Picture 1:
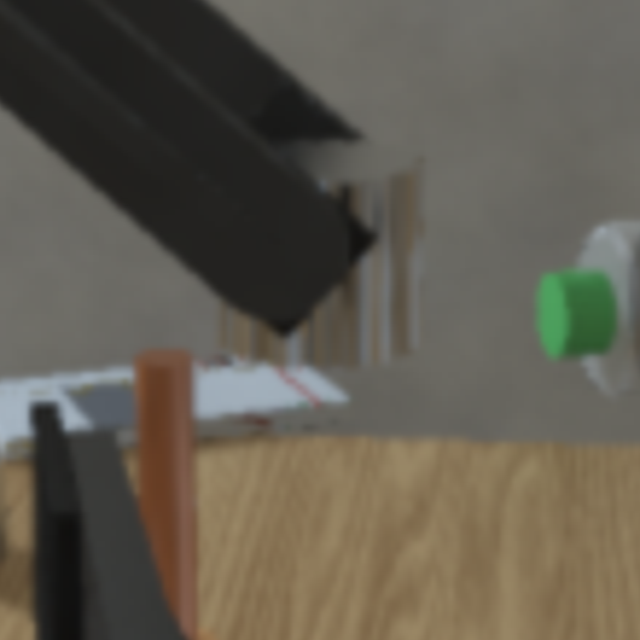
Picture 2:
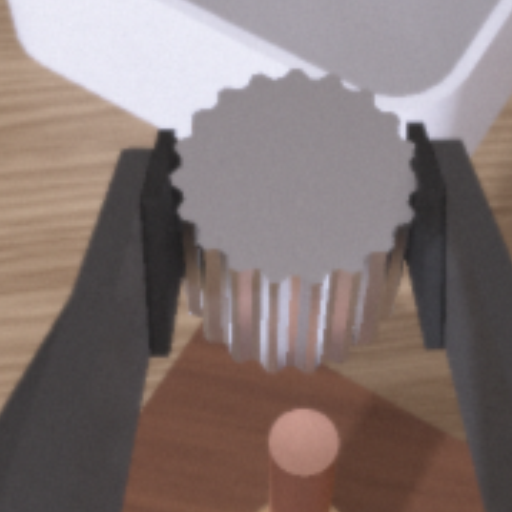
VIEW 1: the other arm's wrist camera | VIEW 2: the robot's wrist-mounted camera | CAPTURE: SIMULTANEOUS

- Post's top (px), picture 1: (164, 356)
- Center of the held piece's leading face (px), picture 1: (317, 339)
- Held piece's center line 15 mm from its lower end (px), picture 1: (317, 214)
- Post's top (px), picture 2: (303, 441)
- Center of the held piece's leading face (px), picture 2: (290, 271)
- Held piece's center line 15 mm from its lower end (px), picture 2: (294, 203)
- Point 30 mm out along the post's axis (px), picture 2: (310, 321)
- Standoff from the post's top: 2.8 mm
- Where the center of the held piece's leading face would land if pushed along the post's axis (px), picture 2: (290, 282)
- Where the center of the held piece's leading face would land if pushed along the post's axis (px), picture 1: (317, 362)

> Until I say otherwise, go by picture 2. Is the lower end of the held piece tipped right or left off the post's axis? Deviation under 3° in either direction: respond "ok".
ok

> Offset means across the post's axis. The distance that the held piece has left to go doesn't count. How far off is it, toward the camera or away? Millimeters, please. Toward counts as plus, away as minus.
-18.1 mm

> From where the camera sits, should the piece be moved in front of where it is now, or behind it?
in front
